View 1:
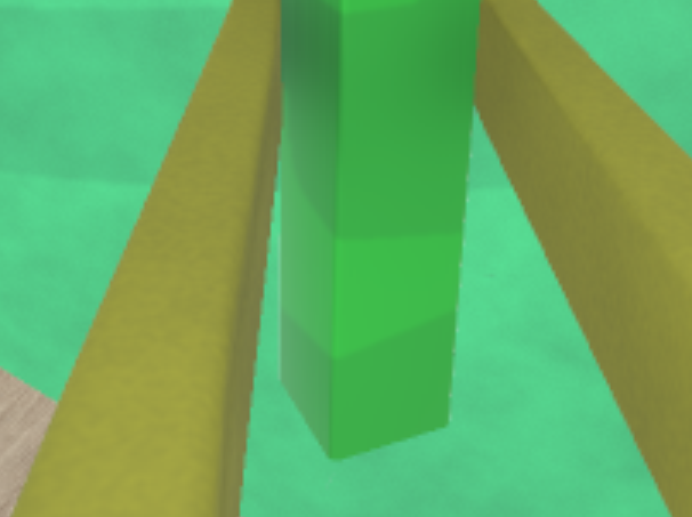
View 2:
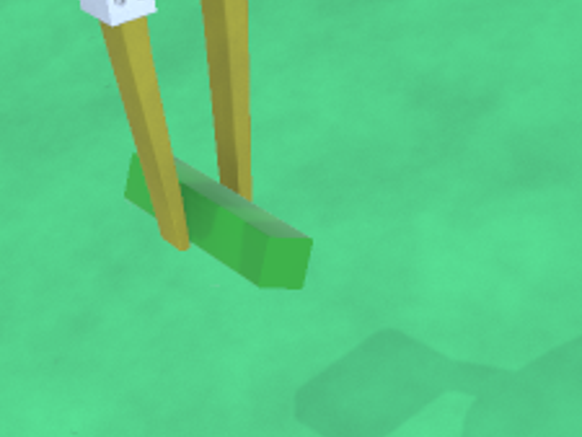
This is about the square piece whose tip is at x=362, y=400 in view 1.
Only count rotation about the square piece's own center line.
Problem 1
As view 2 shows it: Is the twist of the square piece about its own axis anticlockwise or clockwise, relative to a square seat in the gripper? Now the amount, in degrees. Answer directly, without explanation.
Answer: 22.5° clockwise
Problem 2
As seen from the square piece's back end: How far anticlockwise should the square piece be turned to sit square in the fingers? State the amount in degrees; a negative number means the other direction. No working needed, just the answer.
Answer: -22.5
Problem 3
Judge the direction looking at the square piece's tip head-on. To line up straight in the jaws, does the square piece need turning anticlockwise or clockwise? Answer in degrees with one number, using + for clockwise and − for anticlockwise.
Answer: -22.5
